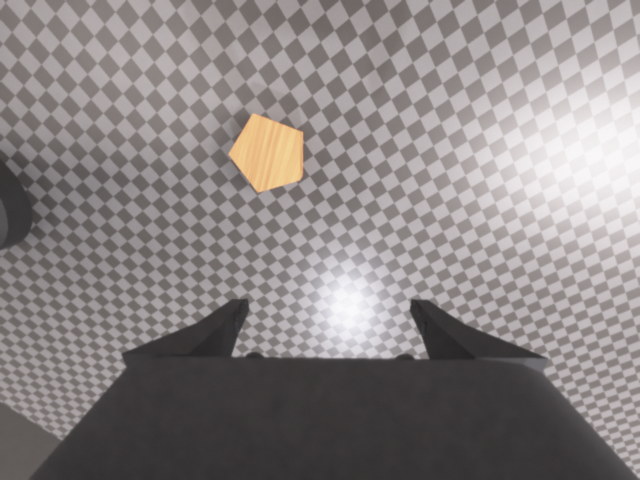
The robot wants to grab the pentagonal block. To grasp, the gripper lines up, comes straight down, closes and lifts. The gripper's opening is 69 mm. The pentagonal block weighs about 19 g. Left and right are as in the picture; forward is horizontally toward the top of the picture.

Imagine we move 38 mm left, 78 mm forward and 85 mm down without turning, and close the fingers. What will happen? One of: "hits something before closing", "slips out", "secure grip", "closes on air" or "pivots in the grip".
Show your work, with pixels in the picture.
Open fingertips: [215, 117] and [324, 115]
Their height above the table: 12 mm
Way in: clear.
The fingers overlap it by 9 mm from their tips.
They meet a corner or a slope.
That's too steep for friction to hold.
Answer: slips out

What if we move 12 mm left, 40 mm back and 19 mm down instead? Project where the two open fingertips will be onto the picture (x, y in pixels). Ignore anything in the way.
[244, 342] and [367, 343]

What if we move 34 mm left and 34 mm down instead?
[206, 266] and [329, 266]

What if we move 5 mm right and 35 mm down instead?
[276, 266] and [400, 266]

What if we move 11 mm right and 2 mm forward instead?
[274, 301] and [437, 301]
